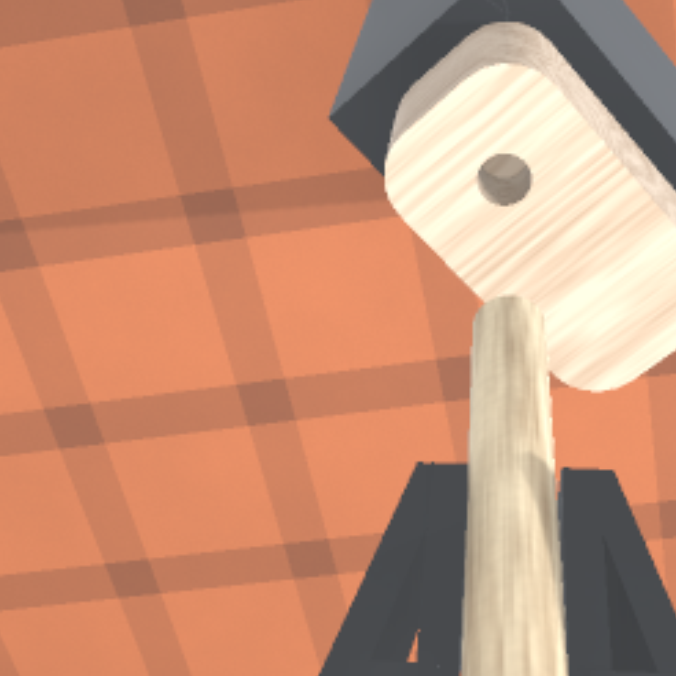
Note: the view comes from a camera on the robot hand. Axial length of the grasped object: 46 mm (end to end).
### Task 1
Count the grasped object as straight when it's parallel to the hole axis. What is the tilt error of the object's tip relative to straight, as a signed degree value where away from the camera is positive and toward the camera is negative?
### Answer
-2°
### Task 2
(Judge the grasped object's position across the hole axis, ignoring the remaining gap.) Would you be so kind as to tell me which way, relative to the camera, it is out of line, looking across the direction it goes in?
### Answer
Toward the camera
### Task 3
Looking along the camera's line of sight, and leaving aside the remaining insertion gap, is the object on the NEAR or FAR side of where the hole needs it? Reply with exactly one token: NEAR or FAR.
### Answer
NEAR
